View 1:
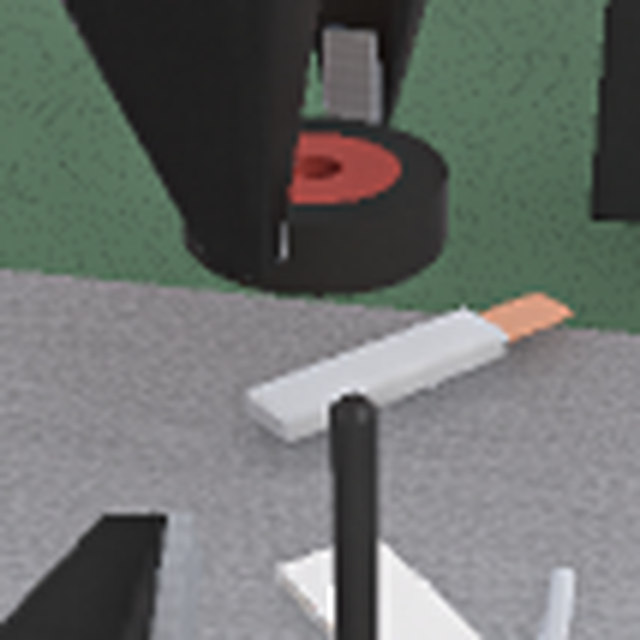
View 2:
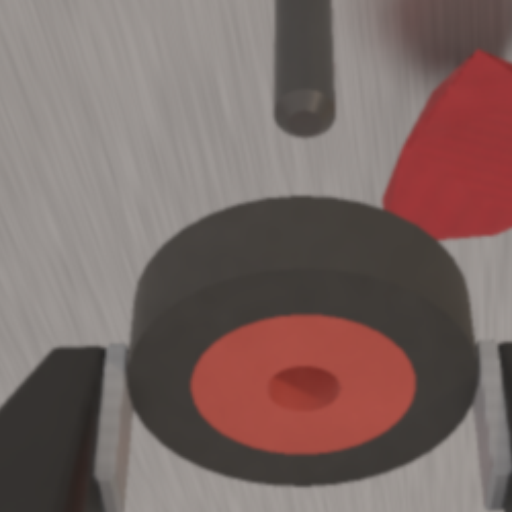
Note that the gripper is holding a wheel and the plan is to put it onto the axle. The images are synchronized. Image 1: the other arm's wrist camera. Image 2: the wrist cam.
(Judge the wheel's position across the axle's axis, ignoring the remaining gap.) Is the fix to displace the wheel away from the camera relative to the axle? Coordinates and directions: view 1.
No
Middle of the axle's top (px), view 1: (353, 399)
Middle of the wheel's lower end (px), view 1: (316, 239)
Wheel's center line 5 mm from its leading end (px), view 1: (315, 200)
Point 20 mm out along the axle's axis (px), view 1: (351, 256)
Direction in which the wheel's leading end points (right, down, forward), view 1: [-0.06, 0.80, 0.60]
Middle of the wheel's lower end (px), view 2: (302, 312)
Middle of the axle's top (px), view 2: (304, 123)
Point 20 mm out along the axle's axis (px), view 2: (307, 269)
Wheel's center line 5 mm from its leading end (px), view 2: (303, 353)
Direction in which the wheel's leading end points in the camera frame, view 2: [-0.04, -0.79, 0.62]
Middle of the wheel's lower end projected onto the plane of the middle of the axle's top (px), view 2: (300, 157)
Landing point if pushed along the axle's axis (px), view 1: (321, 392)
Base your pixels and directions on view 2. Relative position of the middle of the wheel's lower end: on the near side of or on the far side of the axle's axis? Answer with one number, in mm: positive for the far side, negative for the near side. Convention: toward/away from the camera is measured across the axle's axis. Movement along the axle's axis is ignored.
4.5
